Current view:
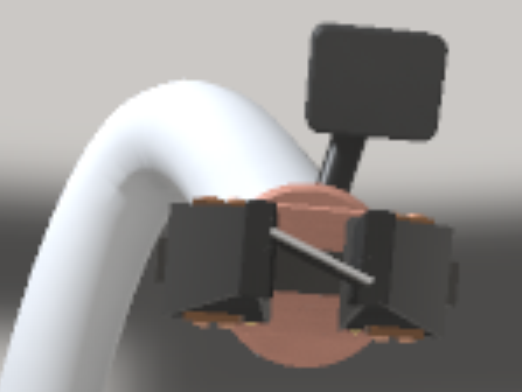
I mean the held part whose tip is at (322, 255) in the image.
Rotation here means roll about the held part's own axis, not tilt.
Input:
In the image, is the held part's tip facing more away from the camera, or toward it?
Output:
toward
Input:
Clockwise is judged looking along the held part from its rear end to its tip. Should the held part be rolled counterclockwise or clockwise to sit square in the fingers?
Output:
clockwise
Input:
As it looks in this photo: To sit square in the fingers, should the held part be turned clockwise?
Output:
no
